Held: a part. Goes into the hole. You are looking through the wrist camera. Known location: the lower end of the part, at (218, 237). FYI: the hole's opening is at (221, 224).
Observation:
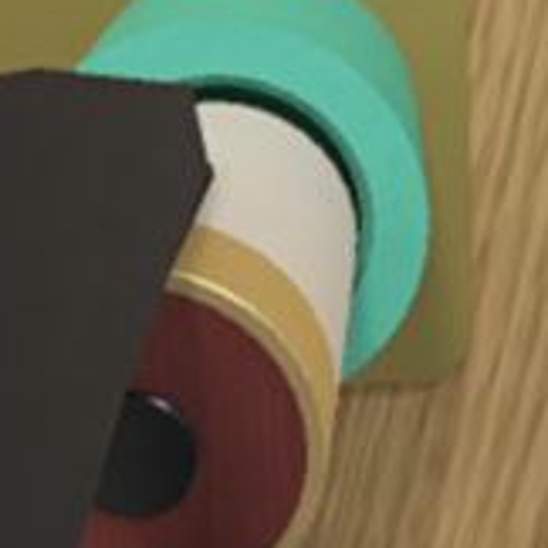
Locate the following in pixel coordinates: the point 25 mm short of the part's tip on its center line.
(190, 307)
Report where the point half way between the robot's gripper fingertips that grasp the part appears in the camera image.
(193, 345)
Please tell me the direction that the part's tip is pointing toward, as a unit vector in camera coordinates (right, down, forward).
[0.00, -0.27, 0.96]
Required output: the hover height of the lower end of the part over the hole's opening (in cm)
0.06
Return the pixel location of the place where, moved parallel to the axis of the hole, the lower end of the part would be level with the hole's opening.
(219, 235)
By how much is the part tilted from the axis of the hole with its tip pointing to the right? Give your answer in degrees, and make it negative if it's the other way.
+2
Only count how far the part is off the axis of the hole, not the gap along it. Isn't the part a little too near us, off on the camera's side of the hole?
No
